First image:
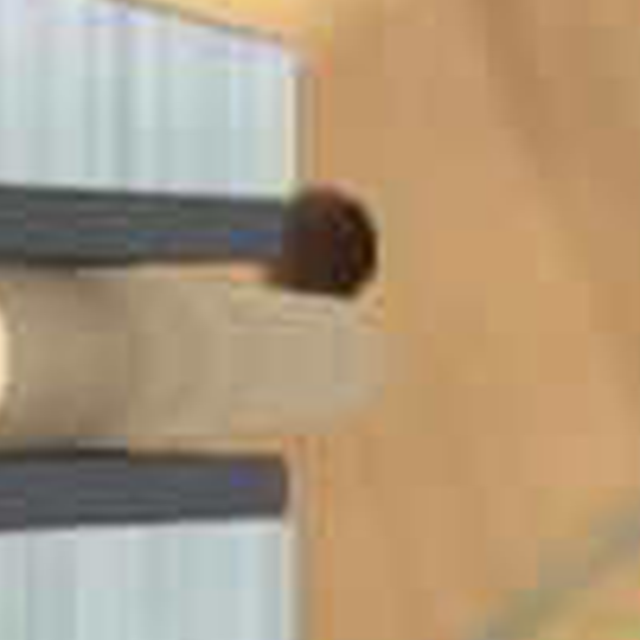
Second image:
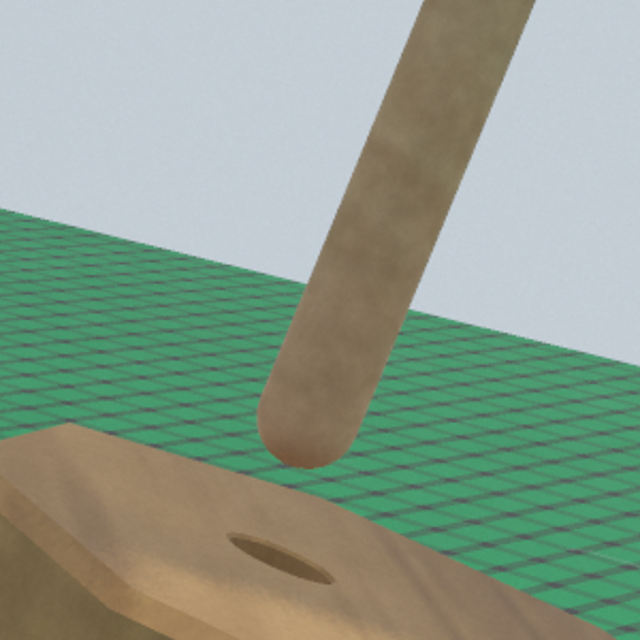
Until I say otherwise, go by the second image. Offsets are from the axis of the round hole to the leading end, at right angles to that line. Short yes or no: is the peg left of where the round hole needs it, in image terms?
Yes
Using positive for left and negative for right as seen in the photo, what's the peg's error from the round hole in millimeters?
+2.3 mm
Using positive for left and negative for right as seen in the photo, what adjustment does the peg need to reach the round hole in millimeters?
-2.3 mm
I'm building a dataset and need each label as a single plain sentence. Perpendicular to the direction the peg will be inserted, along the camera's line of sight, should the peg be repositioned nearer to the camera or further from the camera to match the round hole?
It should be repositioned nearer to the camera.
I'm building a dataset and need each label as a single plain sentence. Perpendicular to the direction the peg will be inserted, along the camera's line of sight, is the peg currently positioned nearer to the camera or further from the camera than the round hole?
It is positioned further from the camera.
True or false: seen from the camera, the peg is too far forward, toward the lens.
False
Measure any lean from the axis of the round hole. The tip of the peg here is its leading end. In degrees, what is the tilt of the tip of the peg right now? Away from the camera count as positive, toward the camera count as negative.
-3°
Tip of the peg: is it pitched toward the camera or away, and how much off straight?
Toward, 3°
